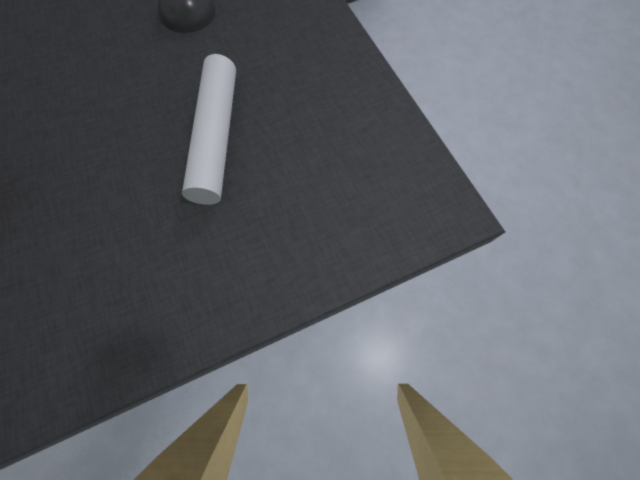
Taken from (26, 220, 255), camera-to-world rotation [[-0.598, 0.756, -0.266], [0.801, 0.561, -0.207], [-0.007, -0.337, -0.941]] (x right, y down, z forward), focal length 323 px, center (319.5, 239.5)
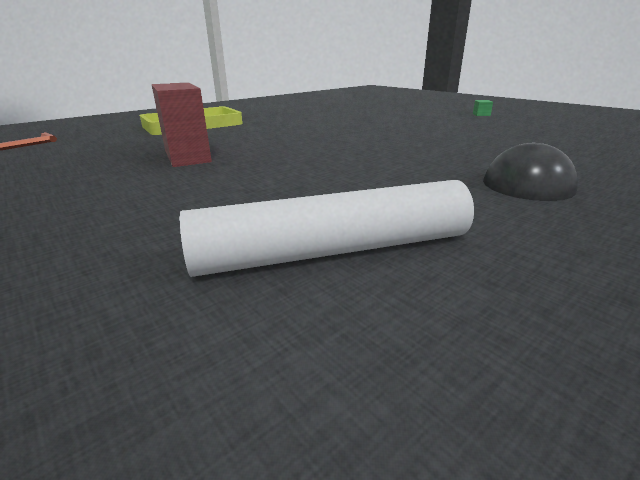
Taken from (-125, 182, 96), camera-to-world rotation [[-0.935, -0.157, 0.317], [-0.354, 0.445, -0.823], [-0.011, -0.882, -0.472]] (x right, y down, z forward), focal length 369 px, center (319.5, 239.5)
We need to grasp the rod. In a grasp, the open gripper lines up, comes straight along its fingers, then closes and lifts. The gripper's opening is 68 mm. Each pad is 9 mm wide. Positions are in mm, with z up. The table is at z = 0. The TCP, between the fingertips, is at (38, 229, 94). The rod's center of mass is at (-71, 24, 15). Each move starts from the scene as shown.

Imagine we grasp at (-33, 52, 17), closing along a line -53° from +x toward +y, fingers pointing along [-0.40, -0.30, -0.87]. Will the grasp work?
Yes.

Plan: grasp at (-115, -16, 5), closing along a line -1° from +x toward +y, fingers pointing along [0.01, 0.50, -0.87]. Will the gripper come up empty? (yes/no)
yes

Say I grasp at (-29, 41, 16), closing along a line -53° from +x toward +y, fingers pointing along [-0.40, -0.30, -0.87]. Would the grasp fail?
No.

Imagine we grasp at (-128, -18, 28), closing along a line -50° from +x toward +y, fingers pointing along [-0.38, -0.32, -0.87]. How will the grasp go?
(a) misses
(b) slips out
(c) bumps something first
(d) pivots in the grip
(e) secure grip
b

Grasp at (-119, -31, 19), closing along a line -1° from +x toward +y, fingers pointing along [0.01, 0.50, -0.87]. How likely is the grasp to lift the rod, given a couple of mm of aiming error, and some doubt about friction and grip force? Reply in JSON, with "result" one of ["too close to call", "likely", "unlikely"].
{"result": "unlikely"}

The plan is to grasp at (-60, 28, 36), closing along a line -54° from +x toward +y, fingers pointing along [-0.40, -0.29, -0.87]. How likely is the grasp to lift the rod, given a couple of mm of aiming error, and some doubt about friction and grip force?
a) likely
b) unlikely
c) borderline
b

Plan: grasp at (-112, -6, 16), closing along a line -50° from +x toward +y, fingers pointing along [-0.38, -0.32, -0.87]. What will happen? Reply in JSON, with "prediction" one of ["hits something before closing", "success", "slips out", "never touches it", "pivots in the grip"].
{"prediction": "success"}

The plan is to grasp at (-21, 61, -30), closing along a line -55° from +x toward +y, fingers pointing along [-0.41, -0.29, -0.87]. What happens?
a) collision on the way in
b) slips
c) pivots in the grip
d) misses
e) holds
a

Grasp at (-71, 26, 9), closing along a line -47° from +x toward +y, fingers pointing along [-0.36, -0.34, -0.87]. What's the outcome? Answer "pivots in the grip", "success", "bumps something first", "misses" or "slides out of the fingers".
success

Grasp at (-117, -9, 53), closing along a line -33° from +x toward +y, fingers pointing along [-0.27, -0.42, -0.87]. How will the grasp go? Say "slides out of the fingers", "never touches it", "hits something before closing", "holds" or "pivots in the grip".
never touches it
